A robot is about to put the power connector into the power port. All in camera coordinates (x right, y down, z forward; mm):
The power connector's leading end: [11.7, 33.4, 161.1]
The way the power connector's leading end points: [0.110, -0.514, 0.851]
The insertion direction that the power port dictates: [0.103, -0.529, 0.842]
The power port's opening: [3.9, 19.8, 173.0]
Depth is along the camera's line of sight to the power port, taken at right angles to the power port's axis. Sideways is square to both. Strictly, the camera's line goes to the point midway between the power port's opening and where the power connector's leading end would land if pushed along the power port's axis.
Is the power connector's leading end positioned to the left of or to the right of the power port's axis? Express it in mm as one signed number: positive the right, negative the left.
9.9
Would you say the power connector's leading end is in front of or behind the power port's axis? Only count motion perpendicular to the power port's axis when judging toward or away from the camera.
behind
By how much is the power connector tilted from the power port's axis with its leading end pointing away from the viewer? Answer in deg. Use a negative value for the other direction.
1
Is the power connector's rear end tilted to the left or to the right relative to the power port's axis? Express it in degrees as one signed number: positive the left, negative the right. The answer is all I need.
0
